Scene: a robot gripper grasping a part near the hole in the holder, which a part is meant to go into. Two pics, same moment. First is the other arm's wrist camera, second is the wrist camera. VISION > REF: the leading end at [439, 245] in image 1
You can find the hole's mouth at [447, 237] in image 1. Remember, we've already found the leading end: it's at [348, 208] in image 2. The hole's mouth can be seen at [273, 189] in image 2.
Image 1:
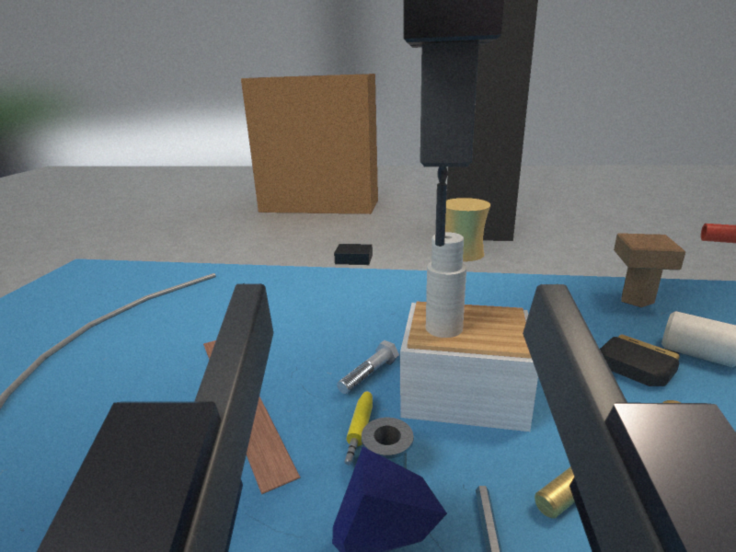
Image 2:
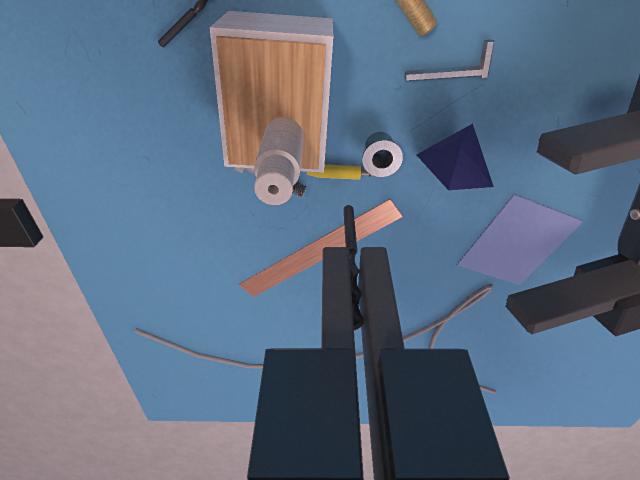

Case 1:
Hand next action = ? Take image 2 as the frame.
Move the part 28.0 mm left and 2.0 mm toward the camera. Then guide it straight in.
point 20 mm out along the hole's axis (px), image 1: [449, 193]
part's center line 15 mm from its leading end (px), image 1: [441, 208]
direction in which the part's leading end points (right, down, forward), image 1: [0.03, 0.91, 0.41]
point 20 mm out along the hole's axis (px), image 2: [266, 221]
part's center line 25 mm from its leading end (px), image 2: [351, 253]
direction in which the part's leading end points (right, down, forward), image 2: [0.00, -0.62, 0.78]
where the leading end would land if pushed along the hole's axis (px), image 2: [347, 199]
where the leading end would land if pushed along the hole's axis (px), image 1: [439, 259]
